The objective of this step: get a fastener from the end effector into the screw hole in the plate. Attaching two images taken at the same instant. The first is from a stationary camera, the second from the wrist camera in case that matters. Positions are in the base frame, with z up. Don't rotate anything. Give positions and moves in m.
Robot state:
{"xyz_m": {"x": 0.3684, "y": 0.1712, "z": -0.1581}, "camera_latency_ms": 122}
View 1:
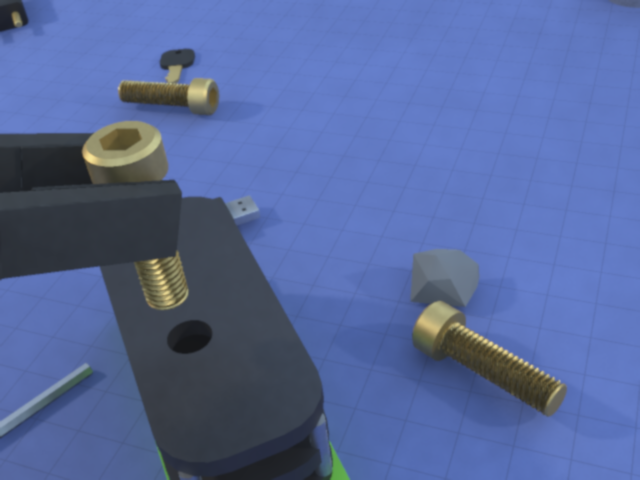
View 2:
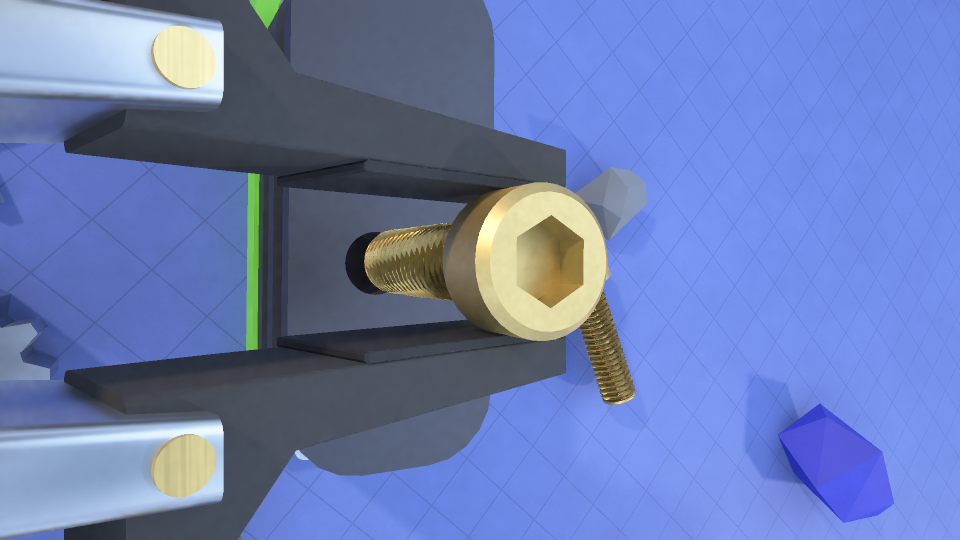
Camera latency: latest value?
122 ms
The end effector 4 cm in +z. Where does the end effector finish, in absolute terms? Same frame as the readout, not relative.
{"x": 0.3684, "y": 0.1712, "z": -0.1181}
